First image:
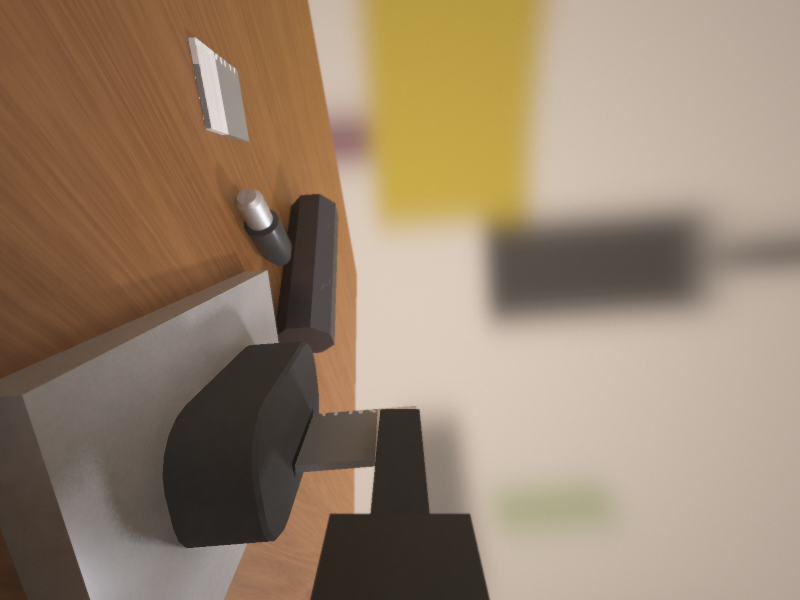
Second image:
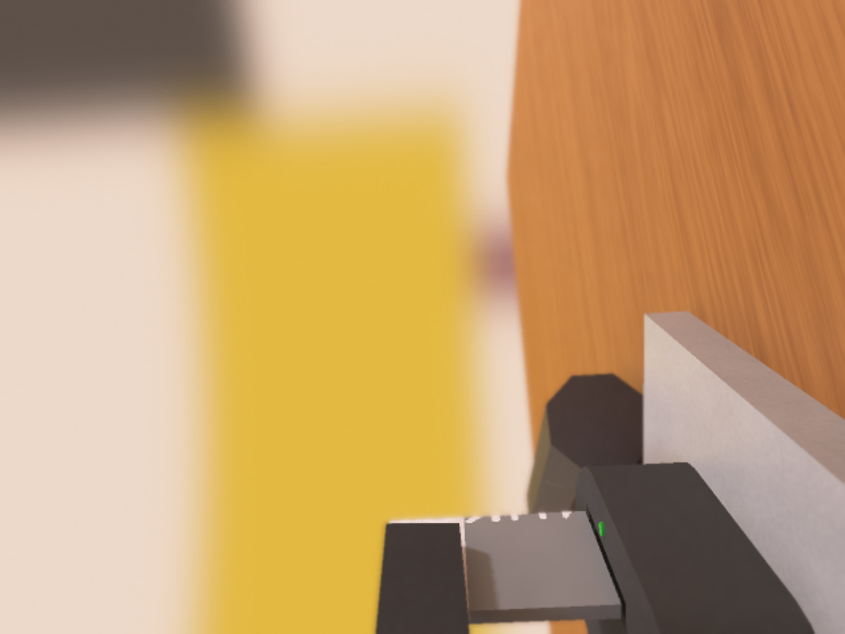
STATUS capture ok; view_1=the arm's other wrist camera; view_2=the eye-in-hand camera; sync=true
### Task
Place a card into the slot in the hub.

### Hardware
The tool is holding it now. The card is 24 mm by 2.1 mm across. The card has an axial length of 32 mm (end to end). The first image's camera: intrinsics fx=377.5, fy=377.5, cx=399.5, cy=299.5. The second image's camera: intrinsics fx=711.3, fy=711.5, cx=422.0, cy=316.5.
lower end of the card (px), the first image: [305, 440]
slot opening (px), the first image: [304, 438]
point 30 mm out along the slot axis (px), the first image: [412, 430]
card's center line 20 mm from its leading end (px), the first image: [377, 434]
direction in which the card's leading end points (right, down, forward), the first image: [-1.00, 0.08, -0.01]
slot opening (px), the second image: [603, 559]
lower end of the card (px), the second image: [602, 558]
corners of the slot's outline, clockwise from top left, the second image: [586, 506], [624, 603], [624, 627], [586, 525]
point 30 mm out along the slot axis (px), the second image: [399, 568]
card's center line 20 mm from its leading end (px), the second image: [465, 565]
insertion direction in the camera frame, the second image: [1.00, -0.06, -0.05]
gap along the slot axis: 0 mm
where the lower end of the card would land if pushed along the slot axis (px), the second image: [603, 558]
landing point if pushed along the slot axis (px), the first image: [304, 440]
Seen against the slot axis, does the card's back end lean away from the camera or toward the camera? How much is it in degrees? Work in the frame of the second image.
0°
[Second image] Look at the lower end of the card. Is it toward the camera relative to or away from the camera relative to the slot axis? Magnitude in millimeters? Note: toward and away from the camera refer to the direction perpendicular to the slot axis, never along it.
0 mm
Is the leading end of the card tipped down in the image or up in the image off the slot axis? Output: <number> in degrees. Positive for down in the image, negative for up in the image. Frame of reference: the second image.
0
